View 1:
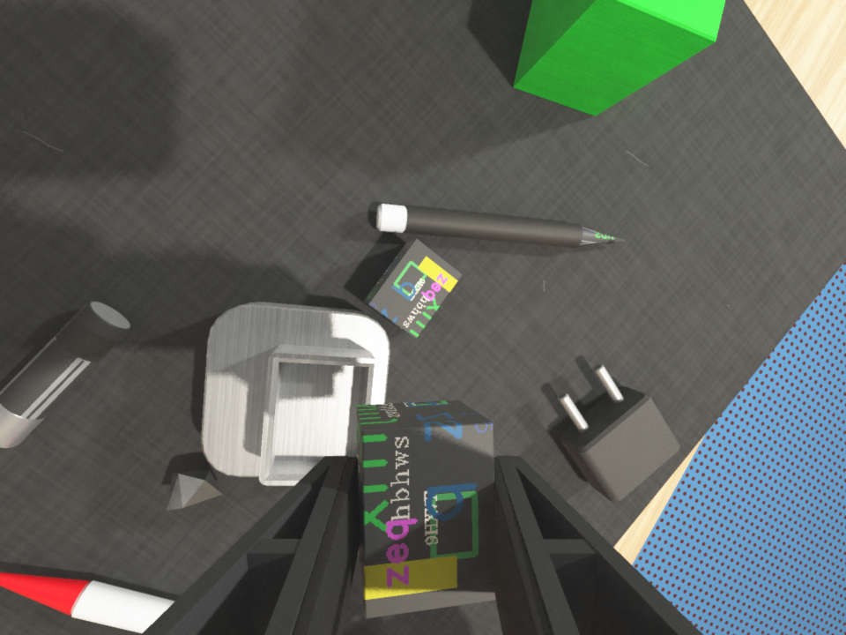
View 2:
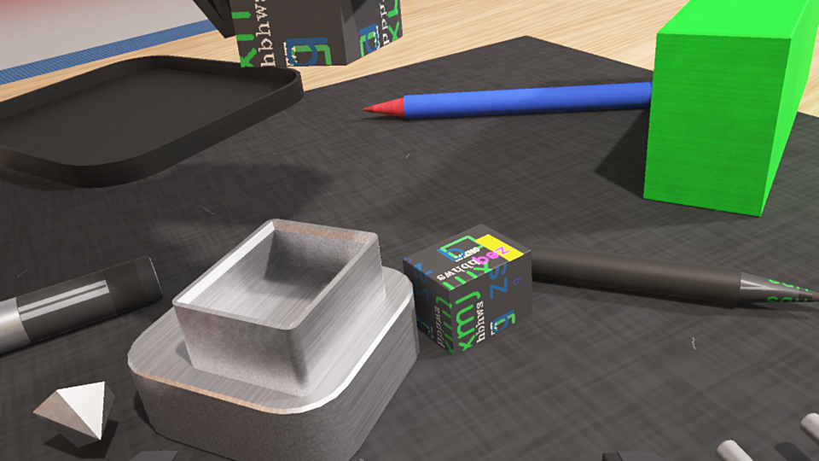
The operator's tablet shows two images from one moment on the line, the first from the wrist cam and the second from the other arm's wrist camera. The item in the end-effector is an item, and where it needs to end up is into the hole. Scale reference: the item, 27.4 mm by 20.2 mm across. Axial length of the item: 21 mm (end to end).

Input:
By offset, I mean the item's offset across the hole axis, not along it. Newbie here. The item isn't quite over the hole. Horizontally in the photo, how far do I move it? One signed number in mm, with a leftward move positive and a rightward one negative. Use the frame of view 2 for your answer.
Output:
+17 mm

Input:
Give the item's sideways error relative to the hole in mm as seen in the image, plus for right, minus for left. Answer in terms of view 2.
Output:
+17 mm

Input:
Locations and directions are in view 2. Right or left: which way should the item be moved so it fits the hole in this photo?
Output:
left

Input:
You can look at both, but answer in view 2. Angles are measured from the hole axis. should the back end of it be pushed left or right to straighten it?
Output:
left

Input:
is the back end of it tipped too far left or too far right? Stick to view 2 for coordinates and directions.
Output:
right

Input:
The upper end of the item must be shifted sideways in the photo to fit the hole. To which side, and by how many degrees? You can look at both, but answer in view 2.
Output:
Left, 2°

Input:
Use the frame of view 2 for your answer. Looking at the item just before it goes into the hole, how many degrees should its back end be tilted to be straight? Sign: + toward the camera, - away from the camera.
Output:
+5°

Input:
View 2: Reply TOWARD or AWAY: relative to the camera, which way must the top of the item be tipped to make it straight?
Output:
TOWARD

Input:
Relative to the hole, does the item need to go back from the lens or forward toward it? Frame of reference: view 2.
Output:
Back from the lens, 6 mm.
